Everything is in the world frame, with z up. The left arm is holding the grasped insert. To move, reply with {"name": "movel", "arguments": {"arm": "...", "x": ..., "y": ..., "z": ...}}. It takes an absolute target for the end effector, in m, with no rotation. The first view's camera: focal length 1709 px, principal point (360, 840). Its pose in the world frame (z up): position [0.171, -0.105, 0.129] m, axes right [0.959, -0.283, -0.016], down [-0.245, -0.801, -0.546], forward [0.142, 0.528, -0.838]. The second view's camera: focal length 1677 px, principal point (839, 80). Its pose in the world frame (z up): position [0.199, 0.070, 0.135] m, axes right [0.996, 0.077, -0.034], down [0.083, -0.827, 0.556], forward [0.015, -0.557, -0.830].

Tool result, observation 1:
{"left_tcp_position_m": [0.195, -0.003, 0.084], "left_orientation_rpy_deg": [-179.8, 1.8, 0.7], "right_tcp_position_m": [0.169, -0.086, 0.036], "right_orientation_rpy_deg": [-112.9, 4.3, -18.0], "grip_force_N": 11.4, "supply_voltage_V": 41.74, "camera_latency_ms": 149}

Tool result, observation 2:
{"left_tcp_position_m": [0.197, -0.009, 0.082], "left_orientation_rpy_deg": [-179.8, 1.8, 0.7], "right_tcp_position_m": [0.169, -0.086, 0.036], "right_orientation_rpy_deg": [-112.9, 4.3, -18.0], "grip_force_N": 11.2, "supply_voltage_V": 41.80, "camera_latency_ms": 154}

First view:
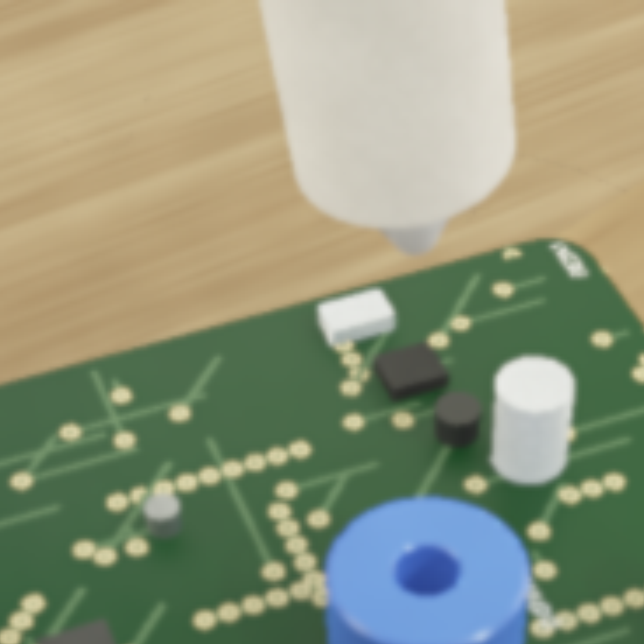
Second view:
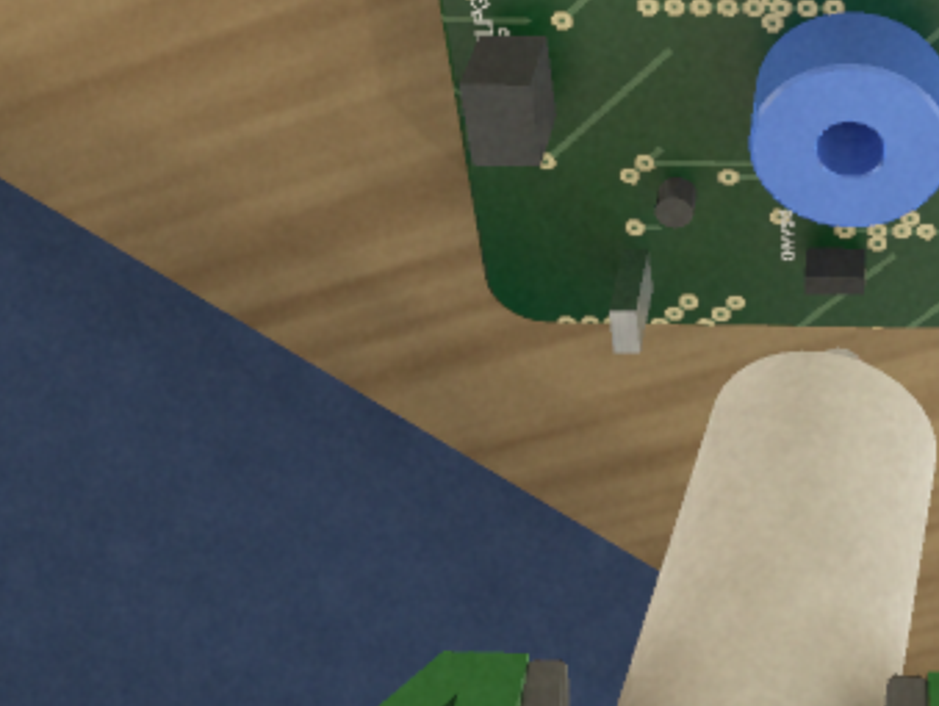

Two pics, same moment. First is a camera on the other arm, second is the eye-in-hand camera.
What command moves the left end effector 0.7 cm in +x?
{"name": "movel", "arguments": {"arm": "left", "x": 0.204, "y": -0.009, "z": 0.082}}
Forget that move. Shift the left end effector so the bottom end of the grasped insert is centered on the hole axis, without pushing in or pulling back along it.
{"name": "movel", "arguments": {"arm": "left", "x": 0.197, "y": -0.013, "z": 0.082}}
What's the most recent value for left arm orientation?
[-179.8, 1.8, 0.7]
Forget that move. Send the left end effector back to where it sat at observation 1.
{"name": "movel", "arguments": {"arm": "left", "x": 0.195, "y": -0.003, "z": 0.084}}
